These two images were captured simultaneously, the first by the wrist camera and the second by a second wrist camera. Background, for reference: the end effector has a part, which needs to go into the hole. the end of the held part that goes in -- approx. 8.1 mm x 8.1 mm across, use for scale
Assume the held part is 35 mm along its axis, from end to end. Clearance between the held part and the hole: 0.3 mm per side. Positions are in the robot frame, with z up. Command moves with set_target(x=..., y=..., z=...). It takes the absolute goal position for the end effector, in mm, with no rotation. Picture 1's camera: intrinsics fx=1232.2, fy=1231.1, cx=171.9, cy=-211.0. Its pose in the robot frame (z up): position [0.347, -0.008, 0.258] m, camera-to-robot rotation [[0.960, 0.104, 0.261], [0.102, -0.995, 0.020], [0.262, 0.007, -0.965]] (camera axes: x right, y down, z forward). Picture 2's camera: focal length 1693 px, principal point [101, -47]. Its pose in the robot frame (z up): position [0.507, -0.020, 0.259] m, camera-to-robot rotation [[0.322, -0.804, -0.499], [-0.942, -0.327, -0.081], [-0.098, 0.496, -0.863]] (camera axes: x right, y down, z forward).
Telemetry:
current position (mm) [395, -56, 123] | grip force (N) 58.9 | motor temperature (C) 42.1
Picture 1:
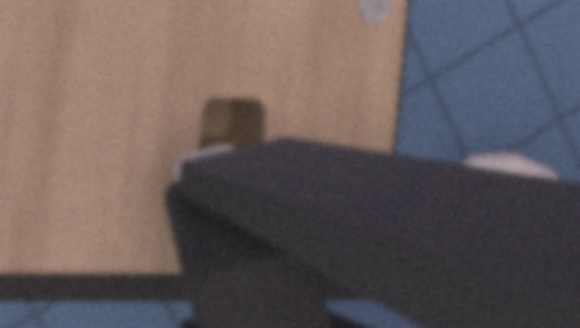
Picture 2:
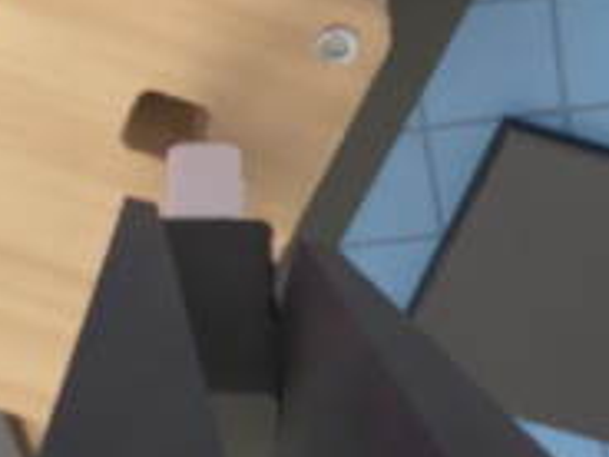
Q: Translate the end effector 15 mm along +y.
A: set_target(x=395, y=-41, z=123)
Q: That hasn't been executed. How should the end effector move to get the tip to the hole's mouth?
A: set_target(x=398, y=-50, z=122)
